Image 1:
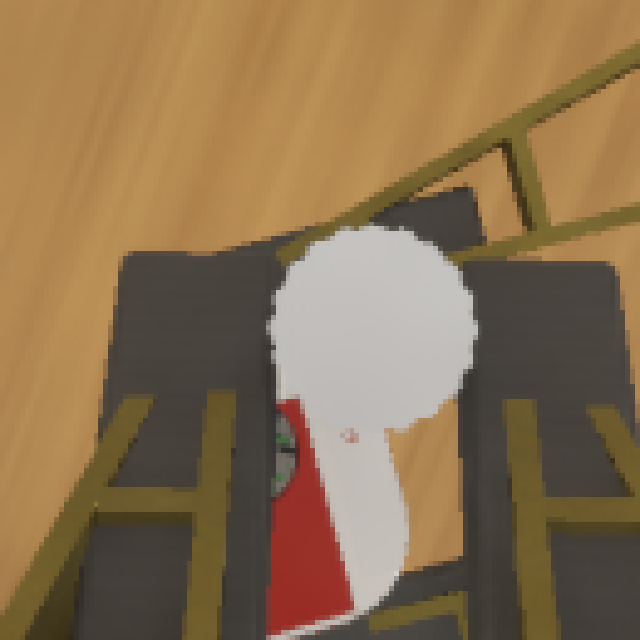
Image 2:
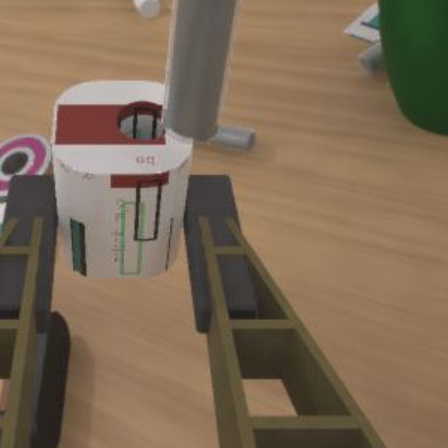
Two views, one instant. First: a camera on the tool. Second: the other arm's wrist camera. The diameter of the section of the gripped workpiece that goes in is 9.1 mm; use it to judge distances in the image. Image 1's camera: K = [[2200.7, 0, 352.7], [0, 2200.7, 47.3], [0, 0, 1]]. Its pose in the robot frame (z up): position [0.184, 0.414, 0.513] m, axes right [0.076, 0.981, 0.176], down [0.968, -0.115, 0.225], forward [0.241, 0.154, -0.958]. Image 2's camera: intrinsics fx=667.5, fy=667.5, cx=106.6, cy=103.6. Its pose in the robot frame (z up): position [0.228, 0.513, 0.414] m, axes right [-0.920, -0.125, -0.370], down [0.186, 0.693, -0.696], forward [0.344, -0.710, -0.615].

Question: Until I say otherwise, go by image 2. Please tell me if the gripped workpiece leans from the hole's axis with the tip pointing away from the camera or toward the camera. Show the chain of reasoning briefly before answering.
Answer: If it were straight, the gripped workpiece would be seen about 44° from end-on
It's seen about 51° from end-on
Its tail end leans 51 - 44 = 7° away from the camera, so its tip points toward the camera
Answer: toward
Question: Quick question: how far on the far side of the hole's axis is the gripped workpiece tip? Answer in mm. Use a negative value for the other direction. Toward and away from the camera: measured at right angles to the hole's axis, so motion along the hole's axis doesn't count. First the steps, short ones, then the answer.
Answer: Tip at (190, 127), hole at (143, 120)
Gap along the axis ≈ 9.1 mm
Pushed straight in, it lands at (185, 165)
Its miss has a component of 41.5 px toward the camera
Scale that way ≈ 4.31 px/mm
Offset = 41.5 / 4.31 = 9.6 mm
Answer: -9.6
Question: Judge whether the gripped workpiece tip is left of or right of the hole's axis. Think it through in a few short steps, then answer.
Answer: Tip at (190, 127), hole at (143, 120)
Gap along the axis ≈ 9.1 mm
Pushed straight in, it lands at (185, 165)
Its miss has a component of 45.5 px right
Scale that way ≈ 5.88 px/mm
Offset = 45.5 / 5.88 = 7.7 mm
Answer: right
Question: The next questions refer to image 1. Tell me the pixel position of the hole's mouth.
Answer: (244, 454)
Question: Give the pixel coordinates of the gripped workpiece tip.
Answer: (356, 346)
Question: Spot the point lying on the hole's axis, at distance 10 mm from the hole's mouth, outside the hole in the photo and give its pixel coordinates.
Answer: (255, 457)
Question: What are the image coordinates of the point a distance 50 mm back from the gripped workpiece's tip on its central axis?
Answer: (368, 334)
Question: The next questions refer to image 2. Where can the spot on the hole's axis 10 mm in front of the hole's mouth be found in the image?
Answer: (145, 77)
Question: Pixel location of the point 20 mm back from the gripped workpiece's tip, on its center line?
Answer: (205, 15)
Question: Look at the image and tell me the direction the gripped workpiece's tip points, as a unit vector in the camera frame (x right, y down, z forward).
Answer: [-0.03, 0.79, 0.61]
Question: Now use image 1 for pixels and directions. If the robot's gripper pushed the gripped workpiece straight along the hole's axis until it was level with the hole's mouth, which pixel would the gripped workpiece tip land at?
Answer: (342, 348)
